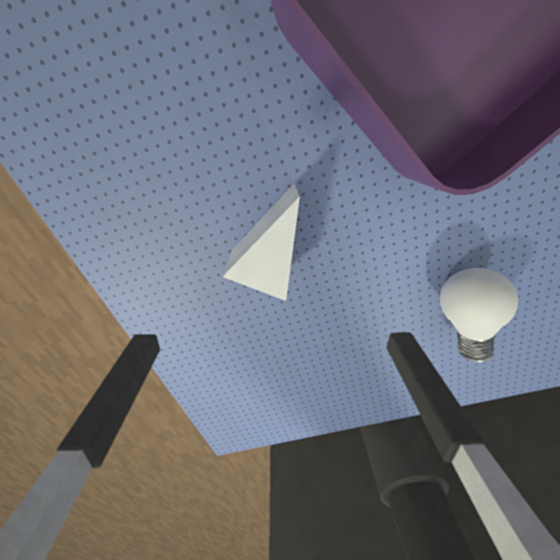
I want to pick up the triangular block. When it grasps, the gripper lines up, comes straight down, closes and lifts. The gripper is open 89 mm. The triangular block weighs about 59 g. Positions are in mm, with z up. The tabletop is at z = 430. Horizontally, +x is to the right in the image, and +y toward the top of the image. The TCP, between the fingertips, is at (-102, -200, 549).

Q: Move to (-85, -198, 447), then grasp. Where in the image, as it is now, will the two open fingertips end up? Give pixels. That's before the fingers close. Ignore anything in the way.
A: (234, 243) and (359, 243)

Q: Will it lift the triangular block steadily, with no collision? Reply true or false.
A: true
